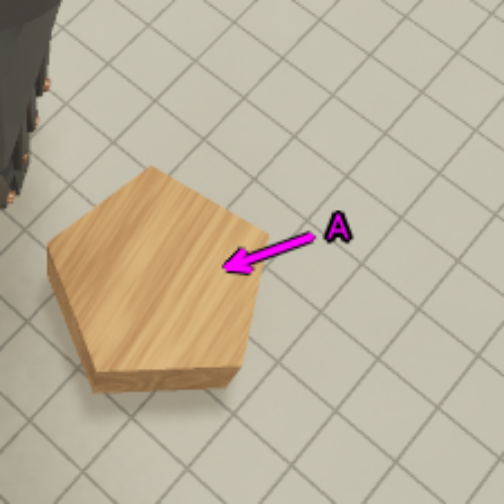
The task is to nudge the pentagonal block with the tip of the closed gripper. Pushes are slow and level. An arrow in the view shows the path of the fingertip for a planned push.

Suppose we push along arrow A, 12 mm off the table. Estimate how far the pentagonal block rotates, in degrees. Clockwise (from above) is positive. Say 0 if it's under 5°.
0
